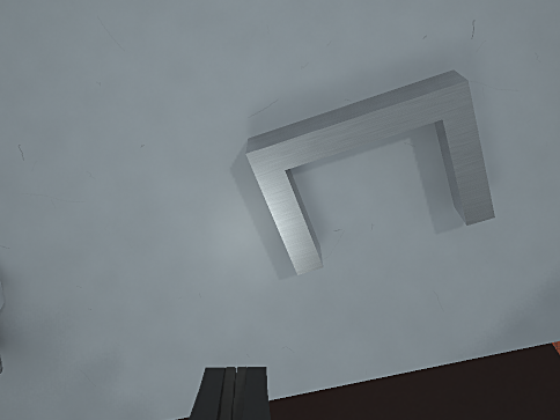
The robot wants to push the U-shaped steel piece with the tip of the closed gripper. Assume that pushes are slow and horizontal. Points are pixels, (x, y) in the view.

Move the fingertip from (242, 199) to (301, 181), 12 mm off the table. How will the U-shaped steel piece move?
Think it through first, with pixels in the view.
In the view, it goes mostly right.
The center of mass is at (366, 160).
The push's line passes through the center of mass.
Pushing right, through the center of mass, slides it with almost no turn.
Answer: It slides along with almost no turn.
